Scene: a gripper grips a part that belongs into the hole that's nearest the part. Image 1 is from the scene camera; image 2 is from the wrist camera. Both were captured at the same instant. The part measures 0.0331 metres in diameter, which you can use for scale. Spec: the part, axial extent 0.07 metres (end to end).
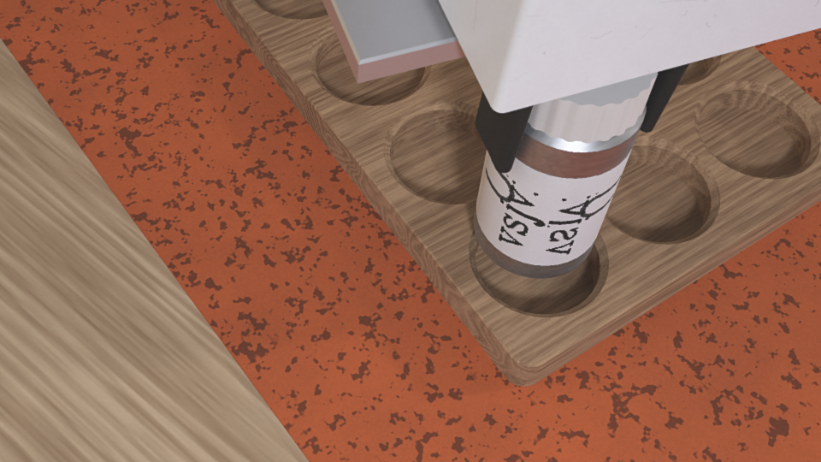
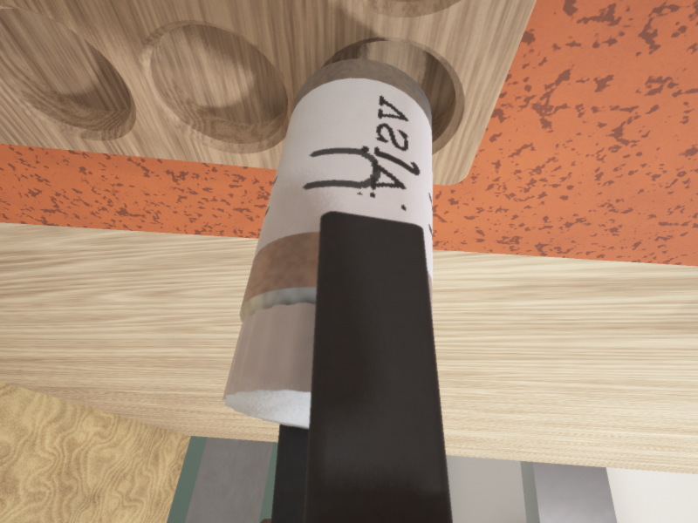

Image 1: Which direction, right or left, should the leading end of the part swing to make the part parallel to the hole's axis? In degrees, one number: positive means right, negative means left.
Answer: 0.0
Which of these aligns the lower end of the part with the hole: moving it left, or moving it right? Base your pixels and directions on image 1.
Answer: right
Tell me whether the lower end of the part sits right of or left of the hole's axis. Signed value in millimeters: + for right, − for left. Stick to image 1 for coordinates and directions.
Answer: -3.5
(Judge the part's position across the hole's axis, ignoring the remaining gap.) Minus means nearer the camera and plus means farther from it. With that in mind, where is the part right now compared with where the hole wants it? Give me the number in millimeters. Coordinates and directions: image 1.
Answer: +4.4 mm
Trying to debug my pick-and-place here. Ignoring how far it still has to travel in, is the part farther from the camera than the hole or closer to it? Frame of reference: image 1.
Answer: Farther
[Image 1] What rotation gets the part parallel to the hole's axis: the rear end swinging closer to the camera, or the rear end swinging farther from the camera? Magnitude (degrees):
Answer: 0.0°
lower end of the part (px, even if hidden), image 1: (532, 230)
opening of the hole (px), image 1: (538, 255)
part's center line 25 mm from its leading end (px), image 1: (548, 175)
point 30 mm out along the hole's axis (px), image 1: (559, 191)
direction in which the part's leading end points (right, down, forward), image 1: [-0.05, 0.55, 0.84]
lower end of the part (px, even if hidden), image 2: (362, 117)
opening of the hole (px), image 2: (385, 112)
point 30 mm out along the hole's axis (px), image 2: (377, 204)
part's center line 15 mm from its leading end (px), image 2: (357, 162)
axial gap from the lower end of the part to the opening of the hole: 4.3 mm
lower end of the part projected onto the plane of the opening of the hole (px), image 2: (364, 106)
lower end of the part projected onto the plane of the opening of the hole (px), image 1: (530, 238)
